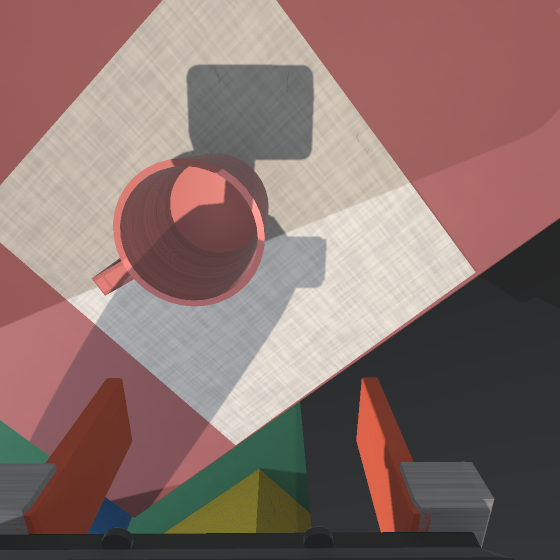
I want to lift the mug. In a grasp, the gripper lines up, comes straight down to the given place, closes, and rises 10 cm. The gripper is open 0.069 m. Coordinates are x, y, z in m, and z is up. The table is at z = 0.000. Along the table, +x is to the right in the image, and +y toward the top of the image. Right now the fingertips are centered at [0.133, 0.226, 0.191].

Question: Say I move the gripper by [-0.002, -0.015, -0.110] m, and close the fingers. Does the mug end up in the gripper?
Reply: No
